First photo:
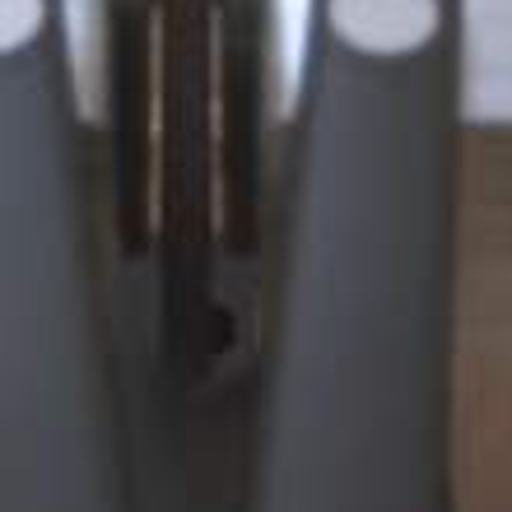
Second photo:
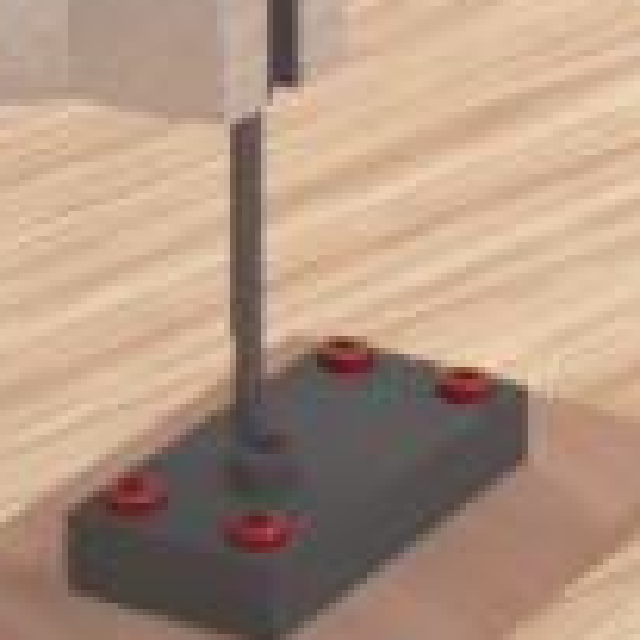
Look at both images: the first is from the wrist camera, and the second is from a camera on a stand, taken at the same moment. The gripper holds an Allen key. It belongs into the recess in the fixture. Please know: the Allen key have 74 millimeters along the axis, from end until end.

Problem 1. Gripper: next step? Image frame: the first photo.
Move the Allen key 1.4 mm to the right and 3.2 mm away from the viewer. Then guide it straight in.
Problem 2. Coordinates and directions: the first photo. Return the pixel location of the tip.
(186, 364)
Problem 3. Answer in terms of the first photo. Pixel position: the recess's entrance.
(206, 328)
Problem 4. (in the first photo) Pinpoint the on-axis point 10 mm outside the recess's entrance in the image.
(209, 247)
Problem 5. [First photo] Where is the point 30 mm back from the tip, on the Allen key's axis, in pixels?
(186, 93)
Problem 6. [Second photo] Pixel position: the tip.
(248, 431)
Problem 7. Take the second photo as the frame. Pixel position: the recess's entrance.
(264, 443)
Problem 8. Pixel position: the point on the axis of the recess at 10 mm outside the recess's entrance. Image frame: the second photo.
(262, 363)
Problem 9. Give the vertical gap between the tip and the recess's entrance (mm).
0.2 mm
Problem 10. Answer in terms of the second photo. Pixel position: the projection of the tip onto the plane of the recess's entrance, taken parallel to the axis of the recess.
(248, 432)
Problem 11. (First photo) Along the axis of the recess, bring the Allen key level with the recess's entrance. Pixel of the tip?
(186, 366)
